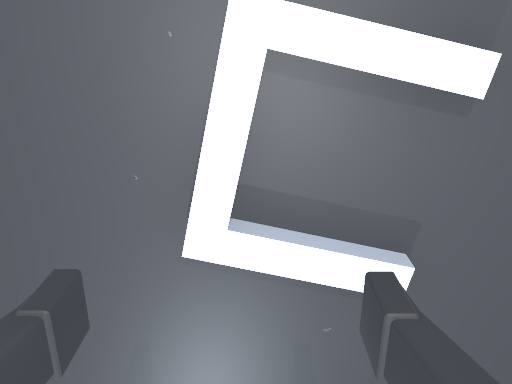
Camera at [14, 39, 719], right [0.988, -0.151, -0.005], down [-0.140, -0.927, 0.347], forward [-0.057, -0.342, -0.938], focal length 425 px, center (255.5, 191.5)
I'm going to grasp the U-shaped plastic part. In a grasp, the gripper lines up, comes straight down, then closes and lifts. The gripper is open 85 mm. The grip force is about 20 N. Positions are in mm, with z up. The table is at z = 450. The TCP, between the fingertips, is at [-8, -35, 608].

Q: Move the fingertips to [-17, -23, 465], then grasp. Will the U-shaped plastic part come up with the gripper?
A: Yes

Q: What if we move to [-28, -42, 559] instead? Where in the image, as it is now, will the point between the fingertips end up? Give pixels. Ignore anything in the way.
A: [189, 252]

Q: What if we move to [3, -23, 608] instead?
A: [252, 260]

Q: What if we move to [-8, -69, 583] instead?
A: [244, 336]

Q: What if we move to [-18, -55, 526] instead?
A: [224, 241]

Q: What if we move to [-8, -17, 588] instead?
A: [218, 220]

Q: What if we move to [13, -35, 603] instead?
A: [290, 284]
